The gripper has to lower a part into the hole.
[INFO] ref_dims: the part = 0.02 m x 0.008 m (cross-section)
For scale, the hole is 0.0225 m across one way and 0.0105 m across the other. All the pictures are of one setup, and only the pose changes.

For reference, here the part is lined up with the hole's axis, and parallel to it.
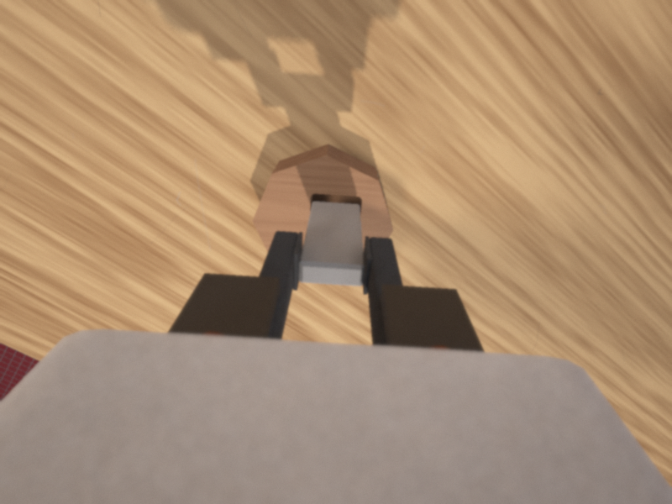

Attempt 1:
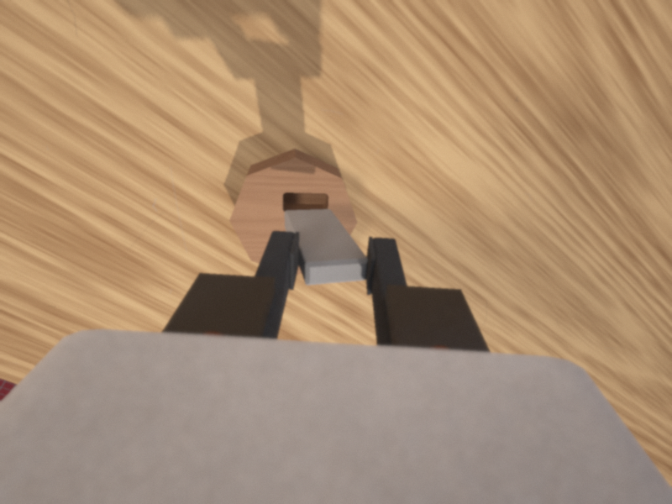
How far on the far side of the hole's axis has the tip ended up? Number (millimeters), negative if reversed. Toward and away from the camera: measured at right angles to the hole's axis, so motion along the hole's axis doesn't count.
-2.6
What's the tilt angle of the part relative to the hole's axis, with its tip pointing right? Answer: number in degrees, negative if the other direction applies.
-8
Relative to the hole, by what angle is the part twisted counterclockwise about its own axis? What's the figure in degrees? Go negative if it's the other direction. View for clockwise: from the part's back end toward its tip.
0
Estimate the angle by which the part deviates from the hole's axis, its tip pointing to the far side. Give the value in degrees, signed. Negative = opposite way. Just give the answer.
2
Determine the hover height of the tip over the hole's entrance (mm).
25.9 mm

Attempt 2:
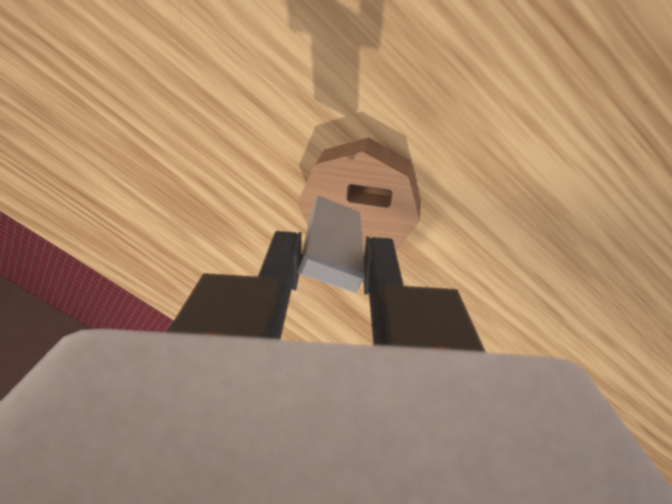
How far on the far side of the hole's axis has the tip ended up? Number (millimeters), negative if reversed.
-3.5
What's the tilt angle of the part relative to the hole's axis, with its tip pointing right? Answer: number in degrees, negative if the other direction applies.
-8
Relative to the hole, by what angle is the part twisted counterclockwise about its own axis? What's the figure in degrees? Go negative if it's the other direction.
-19
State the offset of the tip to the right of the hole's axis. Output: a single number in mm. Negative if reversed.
-12.1
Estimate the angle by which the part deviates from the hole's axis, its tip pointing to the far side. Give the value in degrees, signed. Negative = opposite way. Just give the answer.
10
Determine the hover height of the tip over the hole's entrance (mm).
28.6 mm

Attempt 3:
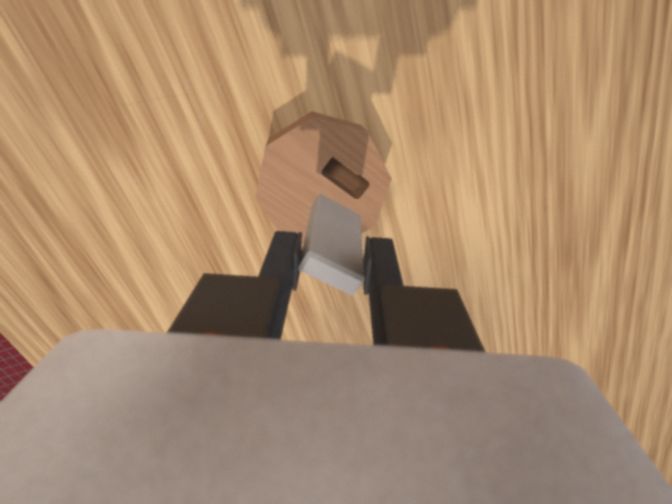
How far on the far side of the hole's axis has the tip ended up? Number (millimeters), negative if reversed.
6.5
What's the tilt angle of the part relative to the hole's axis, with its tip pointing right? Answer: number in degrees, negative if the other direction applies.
7
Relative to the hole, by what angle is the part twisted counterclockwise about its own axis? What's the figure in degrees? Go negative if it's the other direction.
9
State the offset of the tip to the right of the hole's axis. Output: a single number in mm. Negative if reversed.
-8.7
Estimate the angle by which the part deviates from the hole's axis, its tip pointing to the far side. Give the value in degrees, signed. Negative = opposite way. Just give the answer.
0
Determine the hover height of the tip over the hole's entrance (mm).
17.5 mm

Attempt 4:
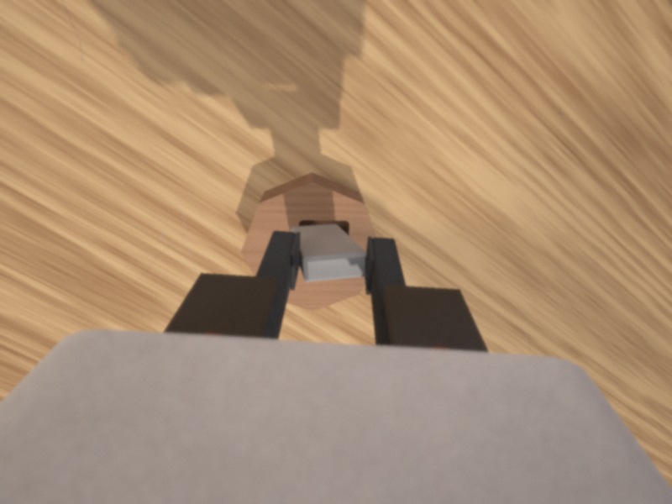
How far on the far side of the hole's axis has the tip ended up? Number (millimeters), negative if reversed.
-0.4
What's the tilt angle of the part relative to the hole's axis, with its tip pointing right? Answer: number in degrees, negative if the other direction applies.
-8
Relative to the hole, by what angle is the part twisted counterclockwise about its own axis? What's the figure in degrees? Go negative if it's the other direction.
2
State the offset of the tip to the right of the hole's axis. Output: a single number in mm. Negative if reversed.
-4.2
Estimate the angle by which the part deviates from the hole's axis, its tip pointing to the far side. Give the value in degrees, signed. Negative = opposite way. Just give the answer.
9
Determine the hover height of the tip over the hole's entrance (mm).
3.7 mm

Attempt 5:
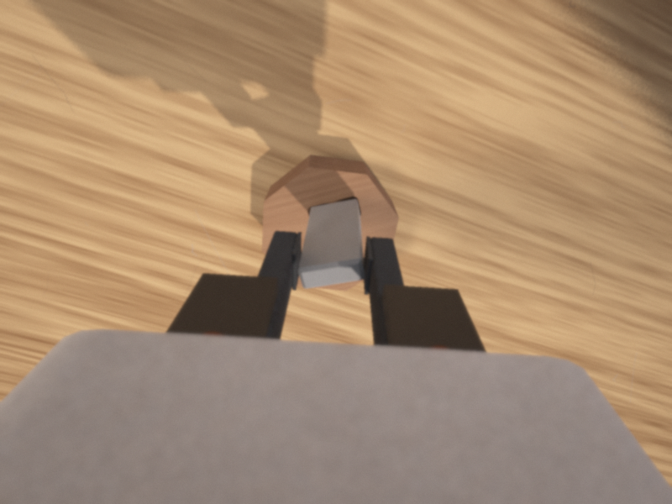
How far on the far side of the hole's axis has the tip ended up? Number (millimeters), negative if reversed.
-1.8
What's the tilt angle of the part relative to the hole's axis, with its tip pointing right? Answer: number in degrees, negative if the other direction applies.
2
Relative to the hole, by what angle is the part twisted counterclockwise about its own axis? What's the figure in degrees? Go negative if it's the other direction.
-3
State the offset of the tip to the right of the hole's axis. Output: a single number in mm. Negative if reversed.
0.5
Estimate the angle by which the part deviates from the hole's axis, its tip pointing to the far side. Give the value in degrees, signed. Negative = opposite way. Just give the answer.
0
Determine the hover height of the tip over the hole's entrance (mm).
2.2 mm

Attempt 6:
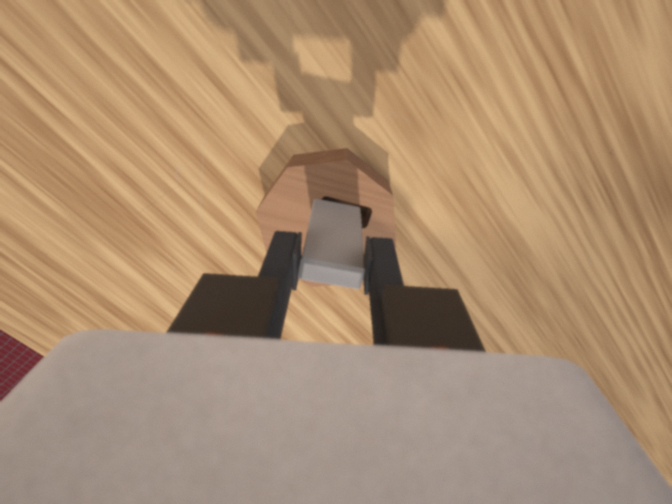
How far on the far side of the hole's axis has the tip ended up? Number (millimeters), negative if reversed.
-0.9
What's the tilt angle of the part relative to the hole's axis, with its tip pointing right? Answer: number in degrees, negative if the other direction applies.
0
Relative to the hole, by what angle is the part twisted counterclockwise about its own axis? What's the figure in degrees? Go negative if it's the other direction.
4
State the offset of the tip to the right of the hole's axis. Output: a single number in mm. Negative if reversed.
-4.1
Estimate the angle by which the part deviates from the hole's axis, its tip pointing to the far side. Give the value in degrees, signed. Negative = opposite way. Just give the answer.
0
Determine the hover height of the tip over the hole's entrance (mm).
0.1 mm

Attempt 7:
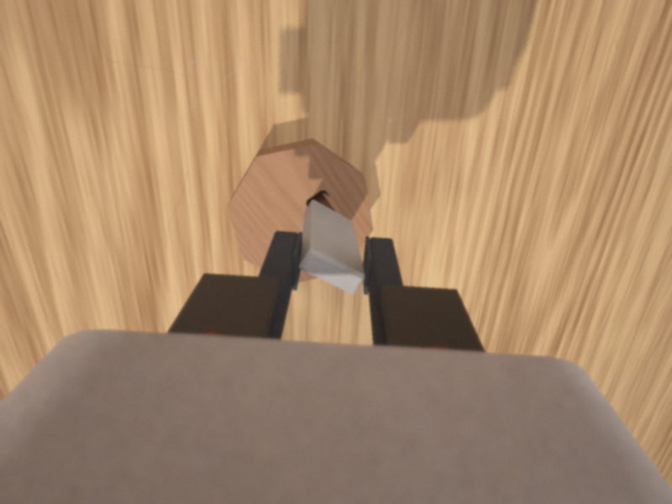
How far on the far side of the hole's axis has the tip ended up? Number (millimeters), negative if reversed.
0.1
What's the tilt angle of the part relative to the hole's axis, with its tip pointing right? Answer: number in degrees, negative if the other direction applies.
5
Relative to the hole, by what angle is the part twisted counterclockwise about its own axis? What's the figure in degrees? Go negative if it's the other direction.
26
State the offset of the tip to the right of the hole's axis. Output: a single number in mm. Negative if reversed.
-0.4
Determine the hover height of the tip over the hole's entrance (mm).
1.3 mm
